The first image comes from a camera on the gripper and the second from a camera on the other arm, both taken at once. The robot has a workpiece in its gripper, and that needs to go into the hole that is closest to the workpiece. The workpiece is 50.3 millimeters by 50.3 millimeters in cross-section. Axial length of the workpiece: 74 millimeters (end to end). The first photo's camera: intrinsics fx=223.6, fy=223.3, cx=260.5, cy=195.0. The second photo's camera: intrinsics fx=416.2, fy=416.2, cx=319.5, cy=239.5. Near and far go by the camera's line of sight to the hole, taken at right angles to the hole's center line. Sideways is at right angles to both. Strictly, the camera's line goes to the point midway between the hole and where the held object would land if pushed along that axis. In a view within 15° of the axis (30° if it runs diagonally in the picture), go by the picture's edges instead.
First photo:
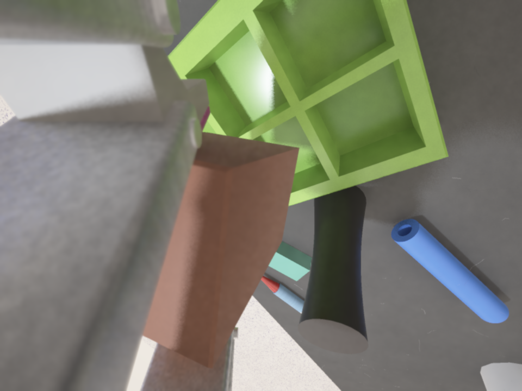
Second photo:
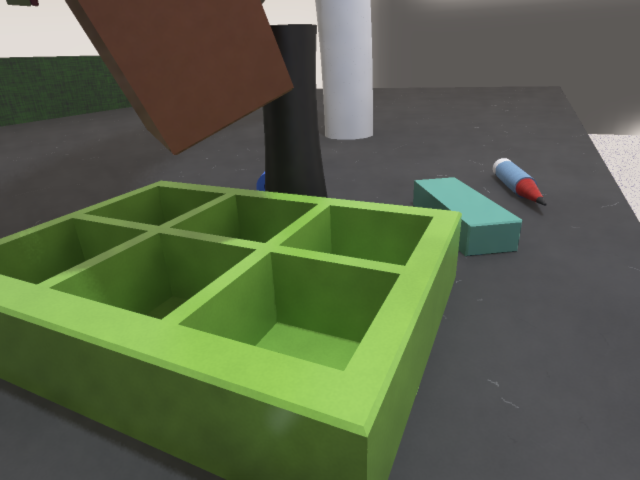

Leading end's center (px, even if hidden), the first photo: (245, 186)
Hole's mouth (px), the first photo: (281, 164)
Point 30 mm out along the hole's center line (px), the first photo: (270, 186)
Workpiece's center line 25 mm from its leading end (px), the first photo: (223, 198)
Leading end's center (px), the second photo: (215, 111)
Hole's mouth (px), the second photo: (247, 215)
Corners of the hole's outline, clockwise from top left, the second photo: (169, 227), (235, 194), (318, 203), (265, 243)
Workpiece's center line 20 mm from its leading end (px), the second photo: (190, 62)
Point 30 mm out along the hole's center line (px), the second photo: (240, 152)
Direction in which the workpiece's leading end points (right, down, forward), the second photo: [0.33, 0.74, 0.58]
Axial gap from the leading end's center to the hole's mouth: 49.8 mm
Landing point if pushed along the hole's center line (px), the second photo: (231, 226)
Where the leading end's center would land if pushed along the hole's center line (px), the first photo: (269, 147)

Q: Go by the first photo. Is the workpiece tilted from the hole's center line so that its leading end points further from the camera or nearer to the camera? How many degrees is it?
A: 19° further

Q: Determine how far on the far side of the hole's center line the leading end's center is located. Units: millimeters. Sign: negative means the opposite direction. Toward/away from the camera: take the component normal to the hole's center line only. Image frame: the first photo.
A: -7.1

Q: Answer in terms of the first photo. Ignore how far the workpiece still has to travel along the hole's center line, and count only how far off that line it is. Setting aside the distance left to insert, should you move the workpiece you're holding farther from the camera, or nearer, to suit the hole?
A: Farther

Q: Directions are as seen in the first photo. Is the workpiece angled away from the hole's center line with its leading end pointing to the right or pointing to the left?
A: Right

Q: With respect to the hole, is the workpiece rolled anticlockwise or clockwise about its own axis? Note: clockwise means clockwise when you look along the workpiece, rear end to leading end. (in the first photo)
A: Clockwise

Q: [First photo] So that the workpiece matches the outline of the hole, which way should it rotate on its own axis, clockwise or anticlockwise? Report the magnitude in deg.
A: 35° anticlockwise
